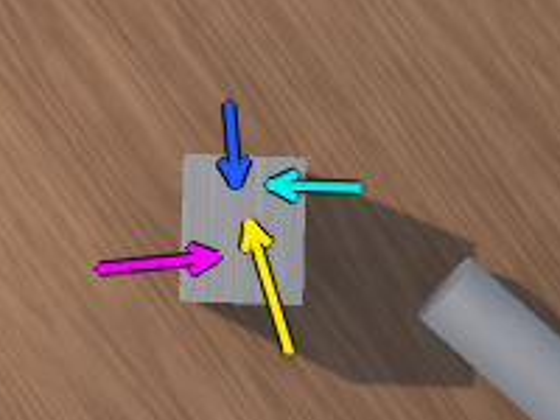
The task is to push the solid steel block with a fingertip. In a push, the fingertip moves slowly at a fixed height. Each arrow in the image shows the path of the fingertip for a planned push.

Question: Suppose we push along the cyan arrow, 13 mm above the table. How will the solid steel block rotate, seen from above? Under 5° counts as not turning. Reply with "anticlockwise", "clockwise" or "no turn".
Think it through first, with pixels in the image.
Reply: The push goes from (358, 187) to (271, 184).
In the image, it goes mostly left.
The center of mass is at (239, 229).
The push's line passes above the center of mass.
Pushing left, above the center of mass, turns it counterclockwise.
Answer: anticlockwise
